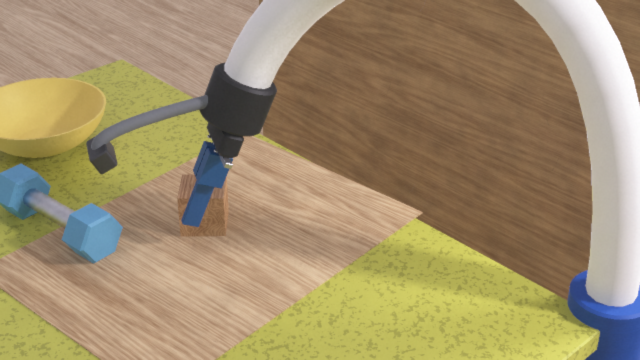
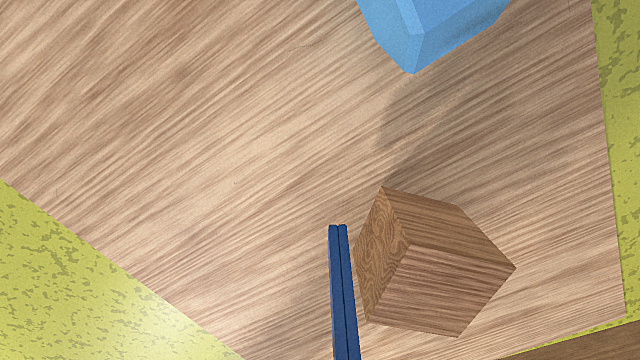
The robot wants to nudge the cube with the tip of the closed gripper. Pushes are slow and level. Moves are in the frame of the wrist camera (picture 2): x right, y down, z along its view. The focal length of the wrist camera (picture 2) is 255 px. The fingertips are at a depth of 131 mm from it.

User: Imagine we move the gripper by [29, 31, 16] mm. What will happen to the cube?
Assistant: It slides, and turns counterclockwise by about 25° (seen from above).
